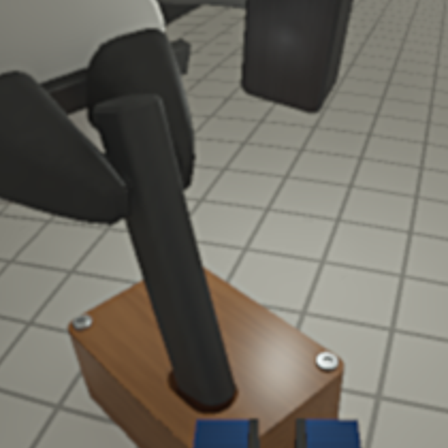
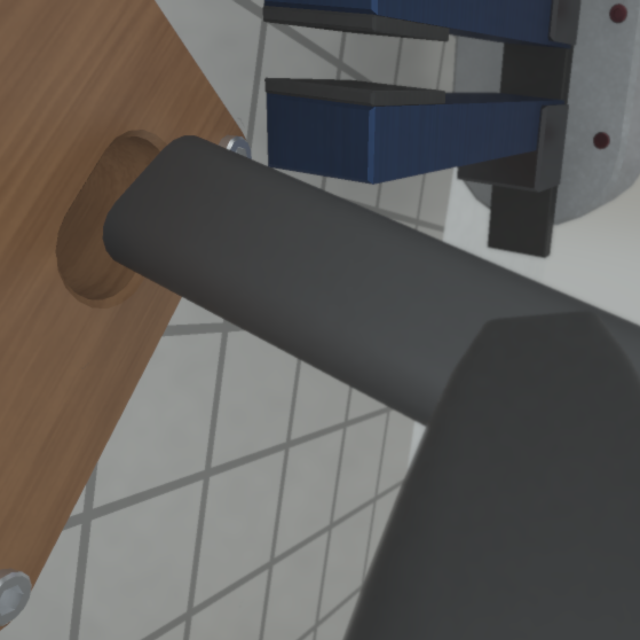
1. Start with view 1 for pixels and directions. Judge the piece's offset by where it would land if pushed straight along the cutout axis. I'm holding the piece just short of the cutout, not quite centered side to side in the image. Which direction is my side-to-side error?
Rightward.
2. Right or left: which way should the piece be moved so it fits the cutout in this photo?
left
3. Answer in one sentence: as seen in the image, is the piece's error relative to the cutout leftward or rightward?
Its error is rightward.
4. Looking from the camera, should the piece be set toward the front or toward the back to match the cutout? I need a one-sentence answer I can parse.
It should be set toward the back.
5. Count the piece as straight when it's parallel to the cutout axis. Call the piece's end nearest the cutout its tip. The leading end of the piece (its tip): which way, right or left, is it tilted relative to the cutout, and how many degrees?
Right, 8°
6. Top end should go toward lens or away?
toward
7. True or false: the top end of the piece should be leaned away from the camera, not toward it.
False
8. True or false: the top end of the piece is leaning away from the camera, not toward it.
True
